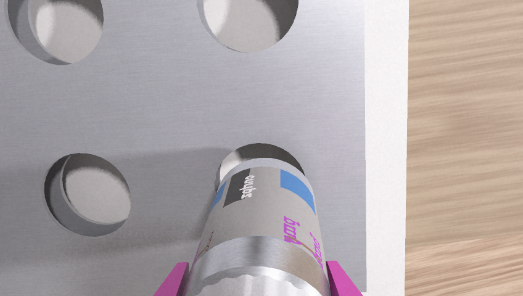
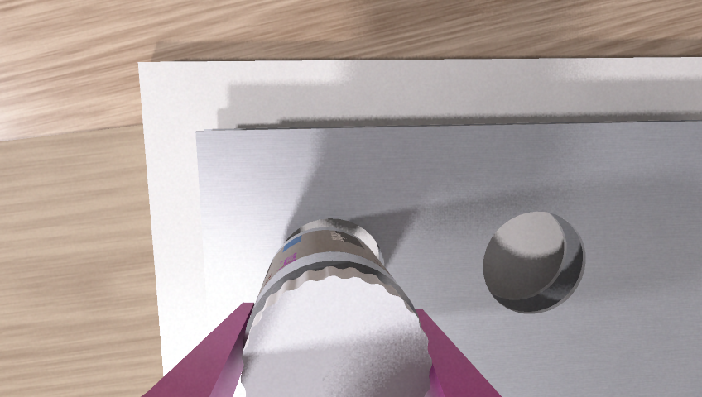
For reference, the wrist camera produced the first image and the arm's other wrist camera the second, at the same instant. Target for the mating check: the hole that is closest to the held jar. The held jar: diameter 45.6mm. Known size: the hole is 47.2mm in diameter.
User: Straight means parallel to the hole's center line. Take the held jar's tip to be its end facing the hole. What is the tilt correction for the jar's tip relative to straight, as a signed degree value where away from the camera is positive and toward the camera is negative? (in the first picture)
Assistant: +6°
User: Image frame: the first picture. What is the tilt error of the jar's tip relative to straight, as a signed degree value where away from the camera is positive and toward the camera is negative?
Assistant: -6°
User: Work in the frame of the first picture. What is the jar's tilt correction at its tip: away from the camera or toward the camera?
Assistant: The tip needs 6° away from the camera.
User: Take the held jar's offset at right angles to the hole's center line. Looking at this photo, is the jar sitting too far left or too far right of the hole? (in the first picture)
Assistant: It's sitting too far right.
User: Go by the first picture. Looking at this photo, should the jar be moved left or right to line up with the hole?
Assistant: It should be moved left.
